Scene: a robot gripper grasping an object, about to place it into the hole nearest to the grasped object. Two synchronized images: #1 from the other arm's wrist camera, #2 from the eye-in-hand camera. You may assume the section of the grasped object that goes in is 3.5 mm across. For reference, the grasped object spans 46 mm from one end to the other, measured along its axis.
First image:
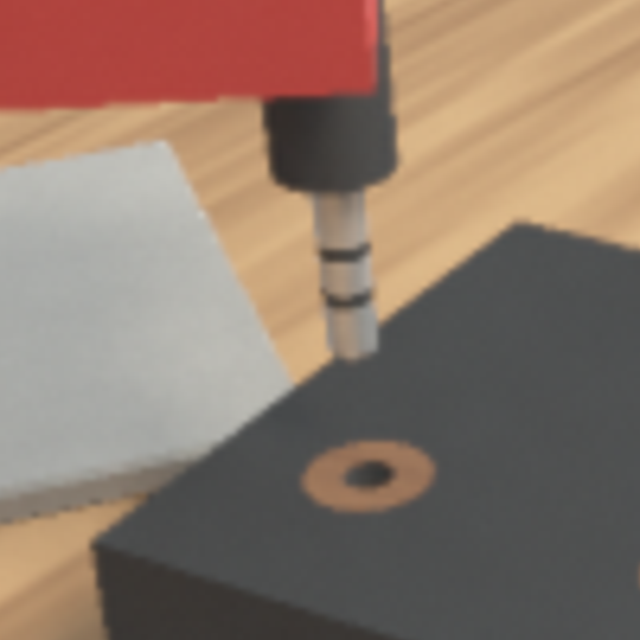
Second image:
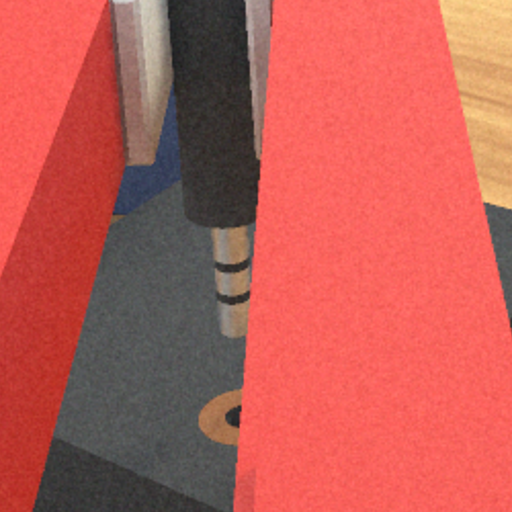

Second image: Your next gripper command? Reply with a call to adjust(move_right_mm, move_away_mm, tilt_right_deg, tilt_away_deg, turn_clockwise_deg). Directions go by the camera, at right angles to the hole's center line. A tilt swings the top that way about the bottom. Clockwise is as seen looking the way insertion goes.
adjust(0.0, 0.1, 0, 0, 0)
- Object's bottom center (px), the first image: (354, 351)
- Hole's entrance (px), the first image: (368, 475)
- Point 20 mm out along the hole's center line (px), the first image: (341, 221)
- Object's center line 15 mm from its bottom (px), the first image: (333, 152)
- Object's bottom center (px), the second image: (236, 331)
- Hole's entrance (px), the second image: (243, 416)
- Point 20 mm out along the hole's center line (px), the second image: (229, 243)
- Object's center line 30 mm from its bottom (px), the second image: (217, 54)
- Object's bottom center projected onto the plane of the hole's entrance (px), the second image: (243, 417)
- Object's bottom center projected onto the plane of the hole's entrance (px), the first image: (367, 476)
